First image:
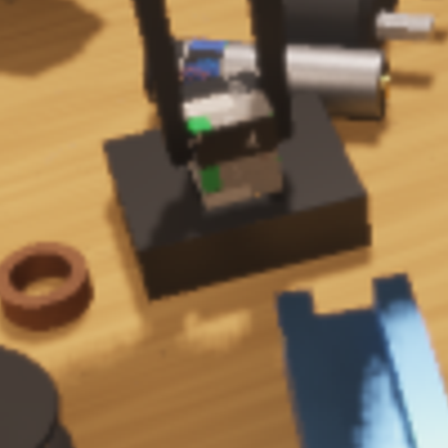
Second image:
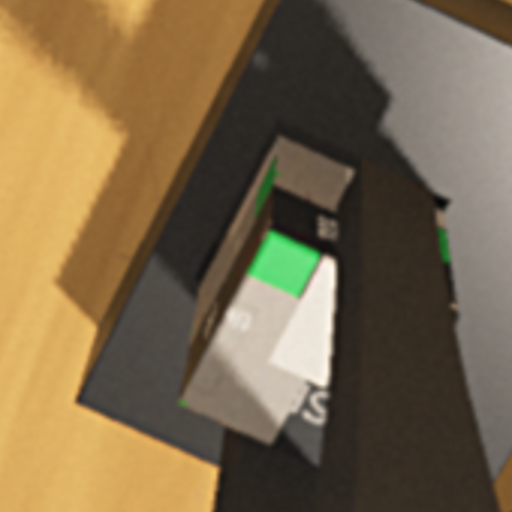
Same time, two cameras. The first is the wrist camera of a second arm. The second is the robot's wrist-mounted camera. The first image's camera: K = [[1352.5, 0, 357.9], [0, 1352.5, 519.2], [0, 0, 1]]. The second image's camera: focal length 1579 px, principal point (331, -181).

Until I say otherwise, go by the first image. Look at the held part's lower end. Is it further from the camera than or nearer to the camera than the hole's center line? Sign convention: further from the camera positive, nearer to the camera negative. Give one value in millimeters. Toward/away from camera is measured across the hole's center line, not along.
0
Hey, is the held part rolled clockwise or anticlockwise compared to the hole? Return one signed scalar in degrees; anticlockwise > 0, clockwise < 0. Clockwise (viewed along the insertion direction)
0.0
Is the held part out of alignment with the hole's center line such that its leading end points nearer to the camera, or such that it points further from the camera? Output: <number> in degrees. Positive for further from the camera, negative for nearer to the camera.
-0.4
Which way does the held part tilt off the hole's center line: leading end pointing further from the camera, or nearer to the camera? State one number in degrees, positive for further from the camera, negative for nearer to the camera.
-0.4
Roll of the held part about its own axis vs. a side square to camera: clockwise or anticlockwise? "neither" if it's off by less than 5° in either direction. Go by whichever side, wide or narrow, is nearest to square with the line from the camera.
anticlockwise
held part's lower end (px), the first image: (235, 176)
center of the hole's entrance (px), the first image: (235, 183)
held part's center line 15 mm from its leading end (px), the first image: (227, 124)
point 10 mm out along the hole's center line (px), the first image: (230, 149)
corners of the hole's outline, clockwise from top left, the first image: (186, 168), (264, 149), (286, 198), (205, 218)
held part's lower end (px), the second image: (321, 249)
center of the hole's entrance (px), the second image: (321, 240)
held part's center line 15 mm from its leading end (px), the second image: (319, 323)
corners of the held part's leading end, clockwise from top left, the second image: (279, 134), (444, 211), (362, 361), (199, 287)
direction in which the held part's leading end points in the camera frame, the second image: [0.01, -0.20, 0.98]
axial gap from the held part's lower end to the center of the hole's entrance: 2 mm
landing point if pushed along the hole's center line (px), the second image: (321, 240)
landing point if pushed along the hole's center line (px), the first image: (236, 183)
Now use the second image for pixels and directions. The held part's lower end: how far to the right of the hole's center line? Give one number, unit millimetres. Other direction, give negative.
0
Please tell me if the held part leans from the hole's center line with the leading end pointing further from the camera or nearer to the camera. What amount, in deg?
nearer, 0.2°
